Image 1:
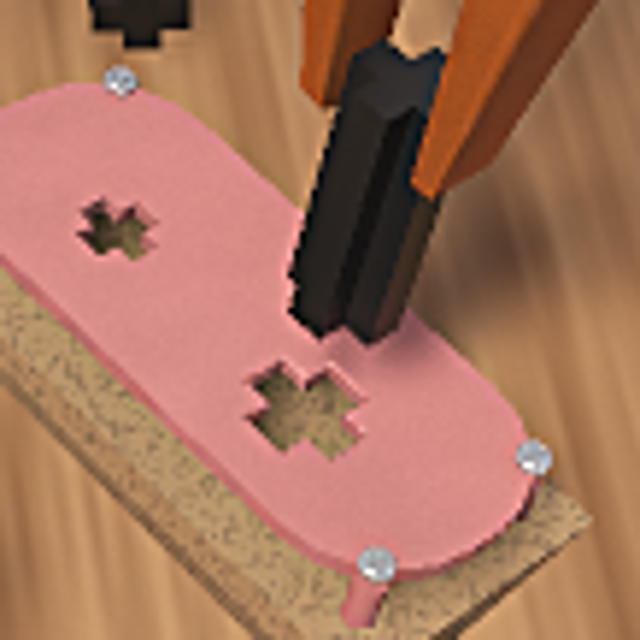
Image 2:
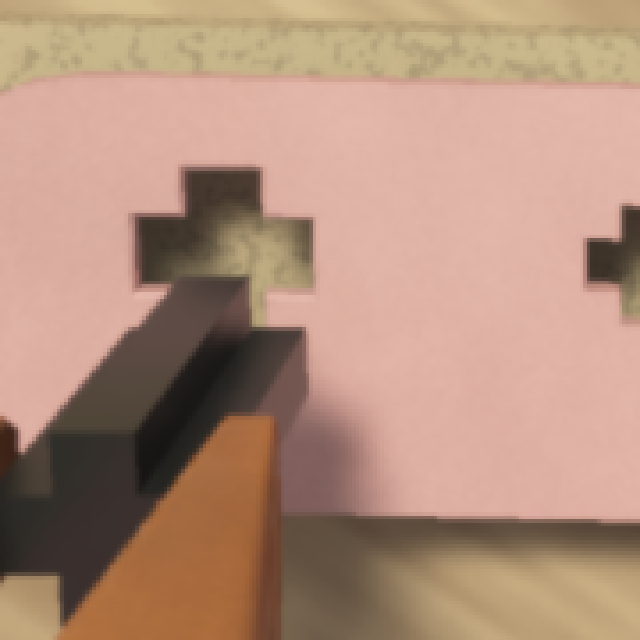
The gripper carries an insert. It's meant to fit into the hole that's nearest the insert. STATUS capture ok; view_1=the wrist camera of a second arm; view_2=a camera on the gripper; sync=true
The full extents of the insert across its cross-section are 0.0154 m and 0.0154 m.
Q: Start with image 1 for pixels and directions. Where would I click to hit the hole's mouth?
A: (307, 407)

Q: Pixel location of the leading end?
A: (342, 302)

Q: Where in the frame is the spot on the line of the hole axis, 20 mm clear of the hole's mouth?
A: (337, 308)

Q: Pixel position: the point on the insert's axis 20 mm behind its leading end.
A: (377, 195)

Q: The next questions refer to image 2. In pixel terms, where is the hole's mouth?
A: (223, 256)

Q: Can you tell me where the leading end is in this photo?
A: (219, 360)

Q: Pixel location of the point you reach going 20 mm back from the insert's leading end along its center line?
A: (163, 441)

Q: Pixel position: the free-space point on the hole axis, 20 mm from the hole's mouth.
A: (171, 318)

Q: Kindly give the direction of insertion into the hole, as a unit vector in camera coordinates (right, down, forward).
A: [0.00, -0.21, 0.98]

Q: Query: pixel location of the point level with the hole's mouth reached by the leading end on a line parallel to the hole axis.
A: (255, 310)

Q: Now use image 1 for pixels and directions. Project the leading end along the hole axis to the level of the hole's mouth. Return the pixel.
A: (319, 377)

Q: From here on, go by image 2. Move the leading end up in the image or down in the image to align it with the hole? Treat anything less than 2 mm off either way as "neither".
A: up

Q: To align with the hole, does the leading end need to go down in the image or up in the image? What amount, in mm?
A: 5.2 mm up

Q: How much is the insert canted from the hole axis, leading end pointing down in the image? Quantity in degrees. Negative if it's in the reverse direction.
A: -1

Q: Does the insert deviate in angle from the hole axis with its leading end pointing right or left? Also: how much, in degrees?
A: 0°

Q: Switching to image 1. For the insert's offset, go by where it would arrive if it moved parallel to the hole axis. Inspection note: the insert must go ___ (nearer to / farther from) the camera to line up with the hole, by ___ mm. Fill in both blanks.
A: Nearer to, 5.9 mm

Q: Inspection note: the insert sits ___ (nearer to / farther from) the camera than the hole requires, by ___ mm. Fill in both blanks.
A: Farther from, 5.9 mm
